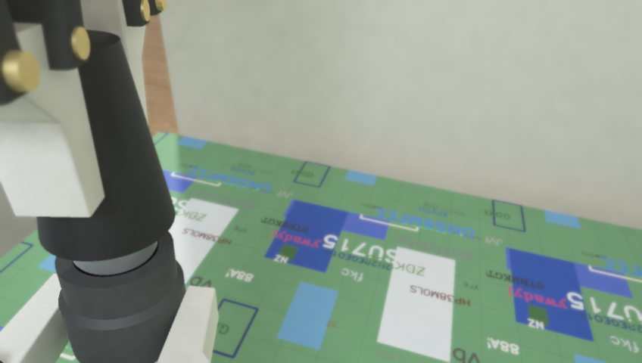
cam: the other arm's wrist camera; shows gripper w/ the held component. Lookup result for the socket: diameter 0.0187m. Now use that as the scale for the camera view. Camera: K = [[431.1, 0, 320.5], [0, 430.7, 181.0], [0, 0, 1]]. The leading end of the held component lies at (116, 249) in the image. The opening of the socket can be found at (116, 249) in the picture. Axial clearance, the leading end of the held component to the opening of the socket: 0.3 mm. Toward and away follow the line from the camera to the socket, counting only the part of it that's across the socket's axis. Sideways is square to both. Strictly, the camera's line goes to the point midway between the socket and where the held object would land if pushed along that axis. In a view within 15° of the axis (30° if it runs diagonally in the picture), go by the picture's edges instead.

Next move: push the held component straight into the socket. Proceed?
Yes. It's lined up and straight, so slide it straight in.
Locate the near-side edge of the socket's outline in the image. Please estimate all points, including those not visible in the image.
(121, 274)
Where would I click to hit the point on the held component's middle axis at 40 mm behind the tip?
(81, 83)
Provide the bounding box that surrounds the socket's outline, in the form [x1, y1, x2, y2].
[72, 226, 158, 276]
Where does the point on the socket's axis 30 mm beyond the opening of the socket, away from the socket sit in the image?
(92, 132)
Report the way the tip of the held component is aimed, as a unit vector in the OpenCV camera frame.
[-0.08, 0.86, 0.50]
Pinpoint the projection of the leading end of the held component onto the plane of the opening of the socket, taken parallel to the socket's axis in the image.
(116, 250)
